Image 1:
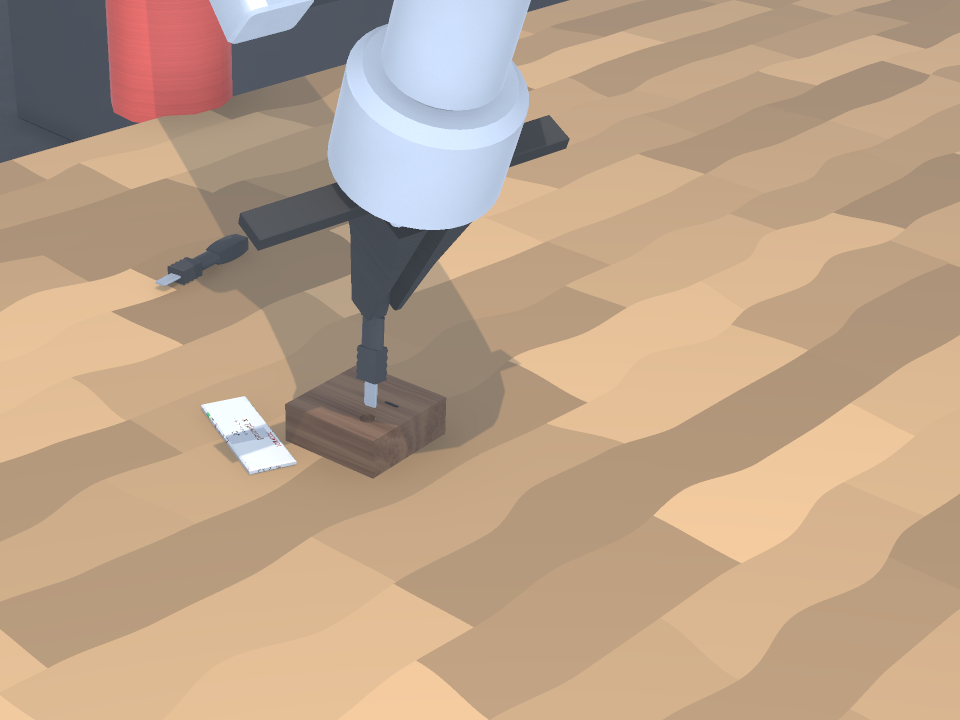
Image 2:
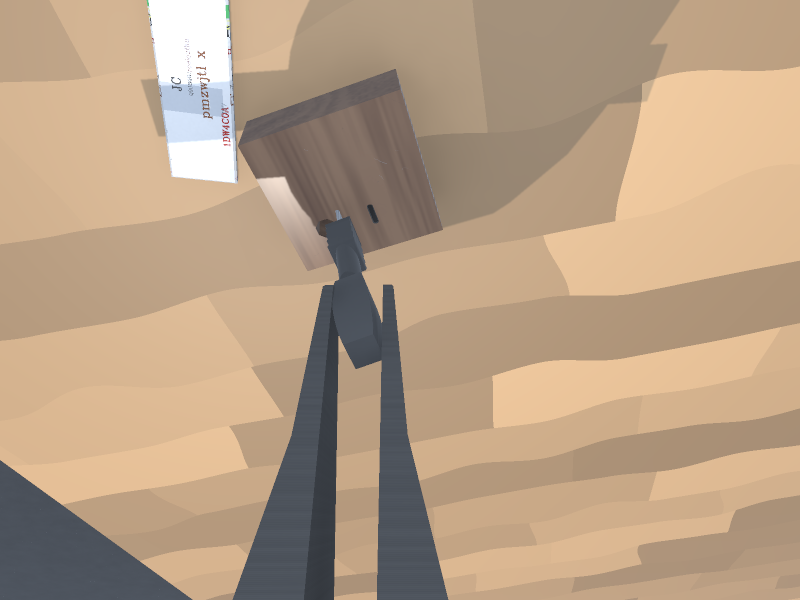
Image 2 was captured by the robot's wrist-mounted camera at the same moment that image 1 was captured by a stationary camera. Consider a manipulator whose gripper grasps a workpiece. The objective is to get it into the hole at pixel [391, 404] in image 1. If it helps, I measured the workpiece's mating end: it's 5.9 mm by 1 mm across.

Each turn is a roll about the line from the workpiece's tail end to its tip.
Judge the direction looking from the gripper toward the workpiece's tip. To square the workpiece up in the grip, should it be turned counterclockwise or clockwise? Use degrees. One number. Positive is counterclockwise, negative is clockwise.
-17
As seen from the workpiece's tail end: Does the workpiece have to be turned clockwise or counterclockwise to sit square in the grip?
Clockwise
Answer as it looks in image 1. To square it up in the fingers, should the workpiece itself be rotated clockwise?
Yes
